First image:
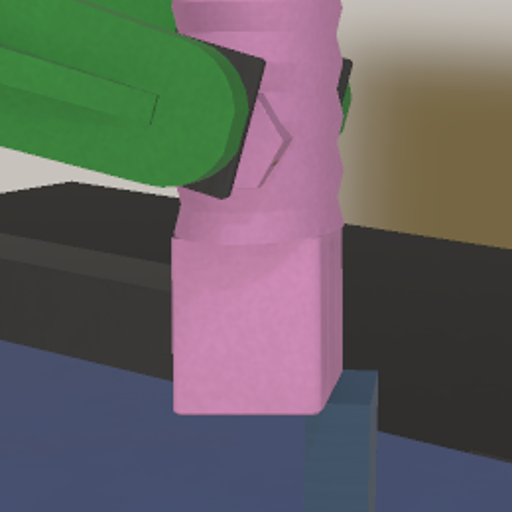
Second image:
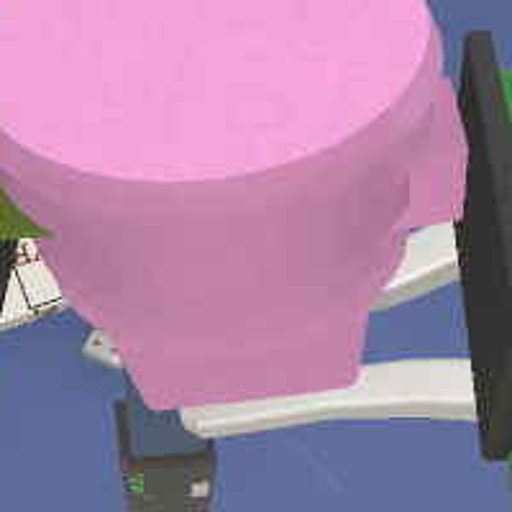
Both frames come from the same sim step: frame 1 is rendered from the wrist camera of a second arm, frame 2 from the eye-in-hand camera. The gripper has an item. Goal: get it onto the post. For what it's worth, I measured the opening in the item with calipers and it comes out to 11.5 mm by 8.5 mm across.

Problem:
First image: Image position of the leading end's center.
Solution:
[263, 391]

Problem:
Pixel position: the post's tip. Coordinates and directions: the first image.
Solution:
[343, 386]

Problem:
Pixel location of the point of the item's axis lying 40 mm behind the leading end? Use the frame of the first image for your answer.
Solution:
[259, 49]

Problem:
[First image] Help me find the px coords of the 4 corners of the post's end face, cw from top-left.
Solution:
[318, 368], [378, 370], [370, 405], [305, 402]

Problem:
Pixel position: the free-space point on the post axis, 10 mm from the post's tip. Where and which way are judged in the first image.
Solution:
[344, 307]

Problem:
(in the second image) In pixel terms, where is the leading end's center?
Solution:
[241, 318]

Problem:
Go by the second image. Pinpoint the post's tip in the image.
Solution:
[166, 248]

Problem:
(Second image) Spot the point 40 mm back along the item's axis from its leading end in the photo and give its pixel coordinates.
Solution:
[207, 109]

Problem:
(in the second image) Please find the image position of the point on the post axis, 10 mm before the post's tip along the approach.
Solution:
[167, 201]

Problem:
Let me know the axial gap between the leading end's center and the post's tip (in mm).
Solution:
1.6 mm

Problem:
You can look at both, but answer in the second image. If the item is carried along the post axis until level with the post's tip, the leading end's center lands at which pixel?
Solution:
[240, 324]

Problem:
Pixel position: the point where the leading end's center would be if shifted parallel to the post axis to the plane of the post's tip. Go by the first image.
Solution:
[263, 404]

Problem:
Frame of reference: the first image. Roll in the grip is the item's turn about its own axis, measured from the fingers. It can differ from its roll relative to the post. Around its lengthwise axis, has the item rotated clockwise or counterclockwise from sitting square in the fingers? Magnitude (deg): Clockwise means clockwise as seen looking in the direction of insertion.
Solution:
Counterclockwise, 8.5°

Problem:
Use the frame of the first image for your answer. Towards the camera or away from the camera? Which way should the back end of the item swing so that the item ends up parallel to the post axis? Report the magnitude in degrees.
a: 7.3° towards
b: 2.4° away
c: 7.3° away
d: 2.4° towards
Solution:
a

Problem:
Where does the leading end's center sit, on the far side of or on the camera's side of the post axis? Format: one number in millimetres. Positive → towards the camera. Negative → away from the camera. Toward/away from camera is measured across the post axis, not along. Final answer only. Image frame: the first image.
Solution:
4.8

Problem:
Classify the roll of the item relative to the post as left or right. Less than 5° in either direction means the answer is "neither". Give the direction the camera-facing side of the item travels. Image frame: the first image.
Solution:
neither
